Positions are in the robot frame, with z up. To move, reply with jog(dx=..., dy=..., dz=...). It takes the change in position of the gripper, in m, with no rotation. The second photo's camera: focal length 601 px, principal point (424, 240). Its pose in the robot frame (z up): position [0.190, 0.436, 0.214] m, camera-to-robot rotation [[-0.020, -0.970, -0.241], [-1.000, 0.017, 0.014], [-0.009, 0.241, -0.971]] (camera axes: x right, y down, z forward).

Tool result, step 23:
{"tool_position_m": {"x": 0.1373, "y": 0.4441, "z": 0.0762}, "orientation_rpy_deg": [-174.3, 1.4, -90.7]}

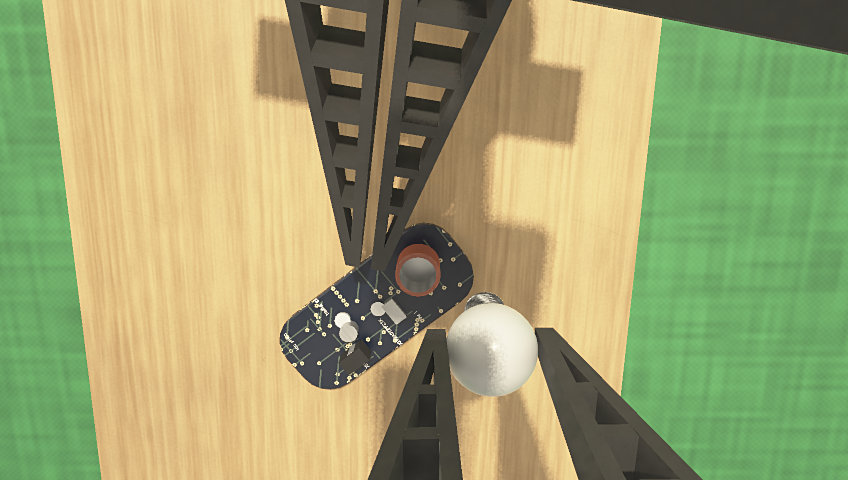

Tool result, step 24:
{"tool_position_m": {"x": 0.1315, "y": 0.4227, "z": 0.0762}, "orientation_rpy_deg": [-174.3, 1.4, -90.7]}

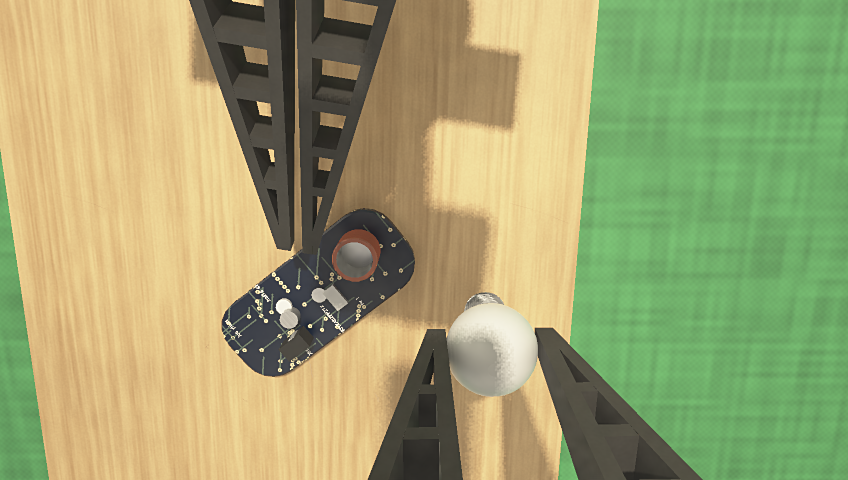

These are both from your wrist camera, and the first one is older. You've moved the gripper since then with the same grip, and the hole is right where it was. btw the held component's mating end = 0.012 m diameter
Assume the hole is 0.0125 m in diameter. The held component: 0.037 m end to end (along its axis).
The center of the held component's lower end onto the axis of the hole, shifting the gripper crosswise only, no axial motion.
jog(dx=0.0052, dy=0.0410, dz=0.0000)

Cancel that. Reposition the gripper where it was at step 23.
jog(dx=0.0058, dy=0.0214, dz=0.0000)

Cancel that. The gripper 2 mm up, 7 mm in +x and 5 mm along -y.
jog(dx=0.0070, dy=-0.0050, dz=0.0020)
